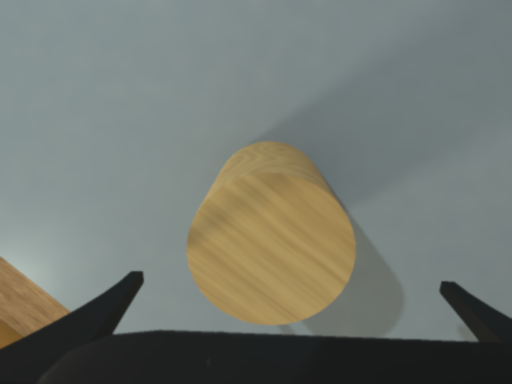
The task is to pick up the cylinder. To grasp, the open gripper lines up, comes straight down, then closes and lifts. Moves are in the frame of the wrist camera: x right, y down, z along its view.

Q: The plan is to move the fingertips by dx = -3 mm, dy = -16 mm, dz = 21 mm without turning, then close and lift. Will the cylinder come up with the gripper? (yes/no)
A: yes

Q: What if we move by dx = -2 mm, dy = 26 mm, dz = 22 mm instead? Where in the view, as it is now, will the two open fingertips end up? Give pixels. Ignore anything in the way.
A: [157, 323] and [406, 332]

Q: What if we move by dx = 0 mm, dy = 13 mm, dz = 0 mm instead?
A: [143, 313] and [440, 323]

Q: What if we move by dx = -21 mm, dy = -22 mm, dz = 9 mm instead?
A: [97, 214] and [370, 221]

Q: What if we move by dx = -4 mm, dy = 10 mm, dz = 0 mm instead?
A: [132, 303] and [428, 313]
